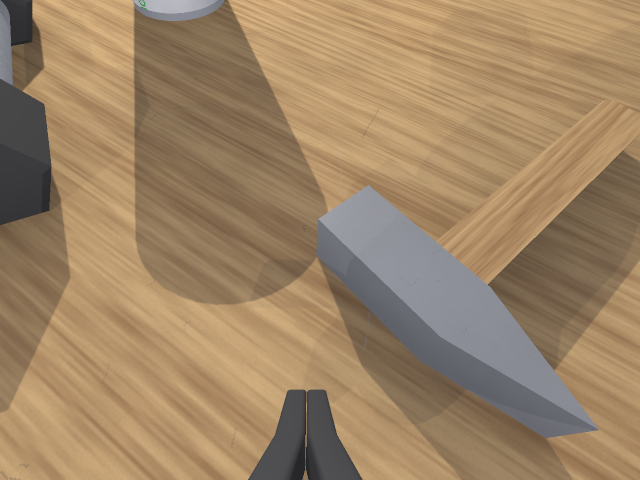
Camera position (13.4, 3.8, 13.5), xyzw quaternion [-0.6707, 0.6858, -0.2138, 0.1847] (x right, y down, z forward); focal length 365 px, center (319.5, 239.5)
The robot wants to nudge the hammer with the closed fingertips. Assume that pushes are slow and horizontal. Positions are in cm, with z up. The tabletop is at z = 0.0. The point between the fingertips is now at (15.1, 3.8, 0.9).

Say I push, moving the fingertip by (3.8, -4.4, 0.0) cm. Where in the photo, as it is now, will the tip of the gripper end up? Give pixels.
(422, 293)

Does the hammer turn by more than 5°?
No
